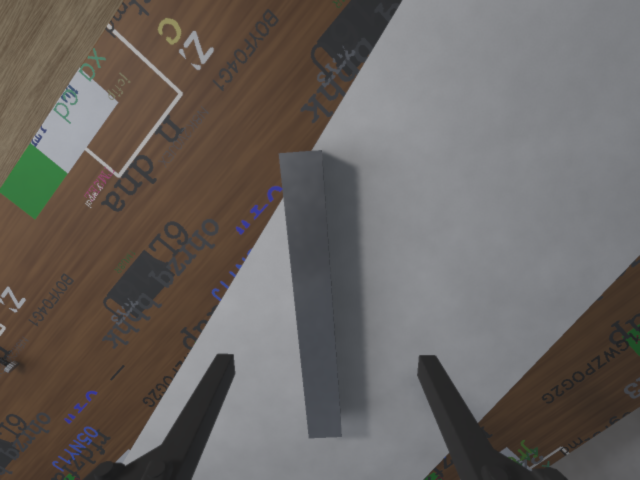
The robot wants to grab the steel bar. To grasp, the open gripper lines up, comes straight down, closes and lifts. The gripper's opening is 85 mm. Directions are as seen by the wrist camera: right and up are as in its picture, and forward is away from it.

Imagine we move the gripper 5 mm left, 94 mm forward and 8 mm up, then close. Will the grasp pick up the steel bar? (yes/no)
yes

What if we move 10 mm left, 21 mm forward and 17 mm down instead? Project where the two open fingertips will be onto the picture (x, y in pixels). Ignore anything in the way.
[227, 380] and [387, 381]

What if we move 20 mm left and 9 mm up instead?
[190, 346] and [373, 347]
